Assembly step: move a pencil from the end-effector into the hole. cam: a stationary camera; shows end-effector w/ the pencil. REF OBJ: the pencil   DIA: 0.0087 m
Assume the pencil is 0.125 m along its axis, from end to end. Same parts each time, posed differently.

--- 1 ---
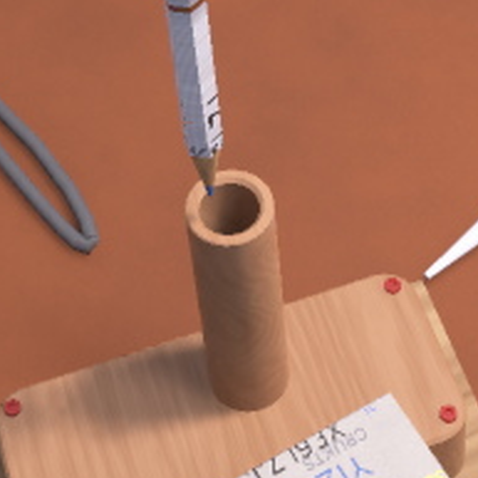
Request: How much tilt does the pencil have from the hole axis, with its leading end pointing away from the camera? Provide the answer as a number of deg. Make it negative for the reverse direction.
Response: 0
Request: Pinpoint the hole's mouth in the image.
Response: (228, 206)
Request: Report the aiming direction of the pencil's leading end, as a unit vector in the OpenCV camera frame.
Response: [0.06, 0.72, 0.69]

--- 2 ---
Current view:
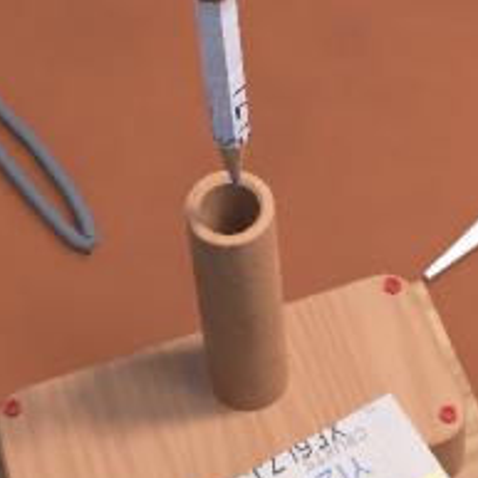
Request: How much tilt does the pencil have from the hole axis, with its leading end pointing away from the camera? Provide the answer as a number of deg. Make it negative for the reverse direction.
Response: 0
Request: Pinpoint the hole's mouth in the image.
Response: (228, 206)
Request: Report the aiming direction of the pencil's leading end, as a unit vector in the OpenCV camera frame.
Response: [0.06, 0.72, 0.69]

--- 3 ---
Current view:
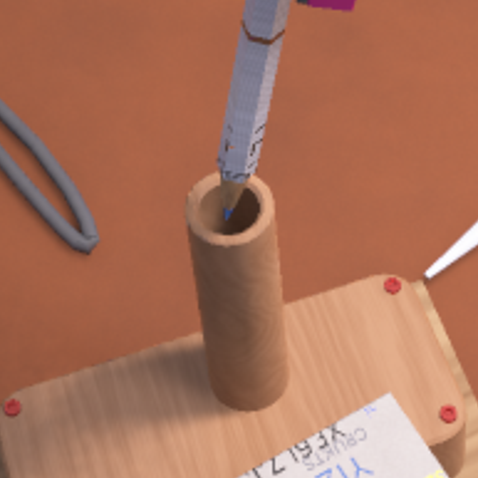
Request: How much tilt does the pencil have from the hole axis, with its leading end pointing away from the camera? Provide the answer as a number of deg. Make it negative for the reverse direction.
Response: 2
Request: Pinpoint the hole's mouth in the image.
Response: (228, 206)
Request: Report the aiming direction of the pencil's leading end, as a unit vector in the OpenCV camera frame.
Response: [-0.12, 0.71, 0.70]
